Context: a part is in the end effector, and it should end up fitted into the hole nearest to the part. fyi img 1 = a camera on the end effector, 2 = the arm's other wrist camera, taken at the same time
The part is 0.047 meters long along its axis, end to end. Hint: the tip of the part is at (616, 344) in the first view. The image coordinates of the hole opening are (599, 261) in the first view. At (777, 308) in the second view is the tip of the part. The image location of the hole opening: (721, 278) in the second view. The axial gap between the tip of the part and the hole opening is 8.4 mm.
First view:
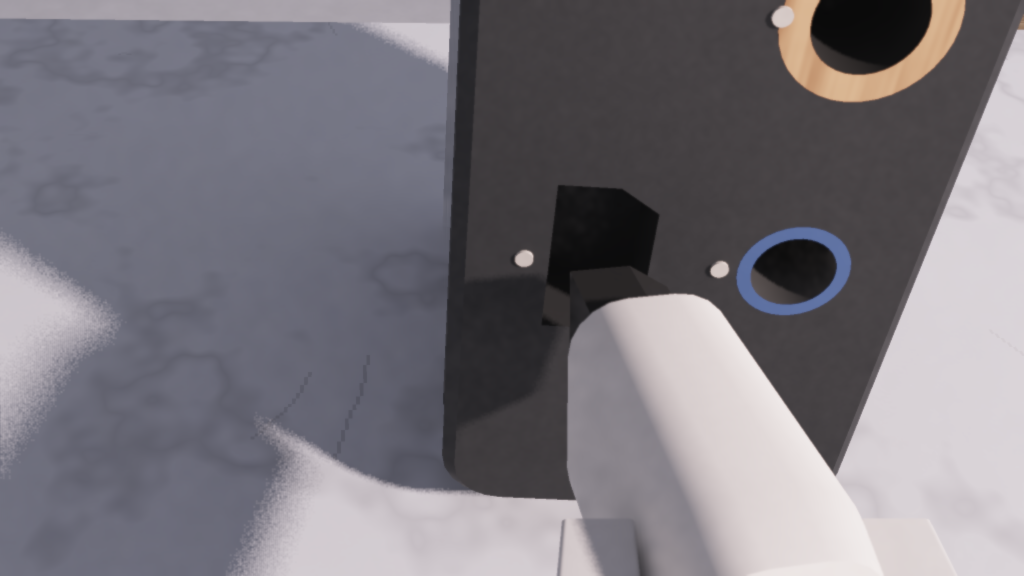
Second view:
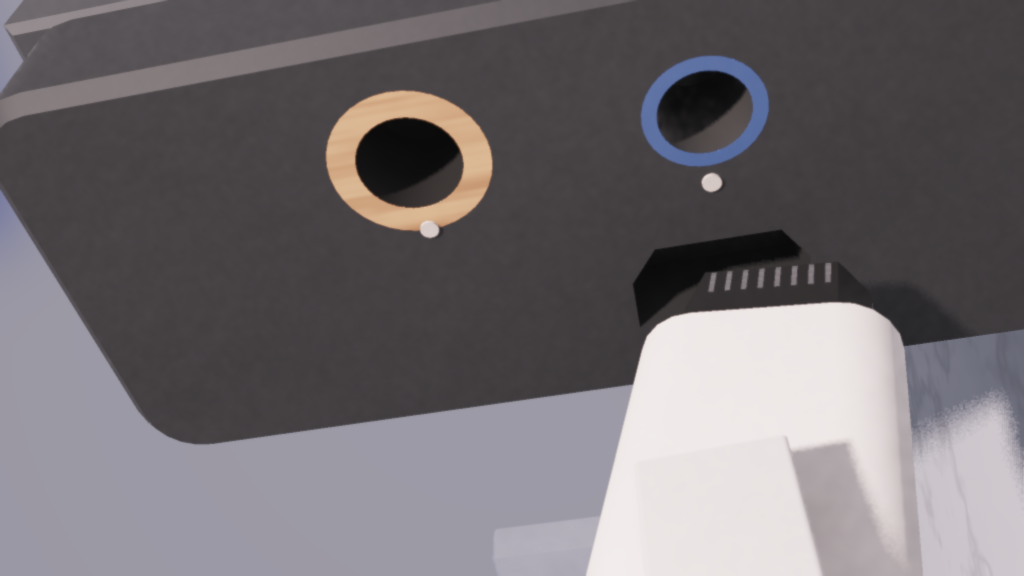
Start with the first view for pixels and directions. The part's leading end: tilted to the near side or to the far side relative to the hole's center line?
far side
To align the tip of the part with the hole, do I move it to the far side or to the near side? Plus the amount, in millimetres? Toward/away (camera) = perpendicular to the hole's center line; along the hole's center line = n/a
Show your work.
The first view: leading end at (616, 344), hole at (599, 261)
The second view: leading end at (777, 308), hole at (721, 278)
Let g be the gap along the axis, d the offset away from the first view's camera, and s the offset to the right in the first view
s ≈ 0.9 mm
In the first view it looks 9.2 mm out along the axis: 0.63 g + 0.78 d = 9.2
In the second view it looks 4.9 mm across the axis (right is positive): 0.99 d - 0.11 s = 4.9
Solving: g = 8.4 mm, d = 5.0 mm
Answer: near side, 5.0 mm
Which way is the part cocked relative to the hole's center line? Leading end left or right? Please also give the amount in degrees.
left, 11 degrees
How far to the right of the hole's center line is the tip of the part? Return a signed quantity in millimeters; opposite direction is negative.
0.9
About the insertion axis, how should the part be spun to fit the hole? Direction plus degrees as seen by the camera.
CW 4°
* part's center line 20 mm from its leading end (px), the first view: (670, 453)
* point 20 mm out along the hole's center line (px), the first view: (612, 389)
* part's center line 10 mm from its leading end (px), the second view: (772, 364)
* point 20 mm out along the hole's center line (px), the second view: (751, 406)
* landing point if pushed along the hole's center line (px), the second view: (763, 258)
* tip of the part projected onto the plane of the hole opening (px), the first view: (611, 294)
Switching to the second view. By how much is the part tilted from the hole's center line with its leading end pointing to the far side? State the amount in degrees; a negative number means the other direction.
10
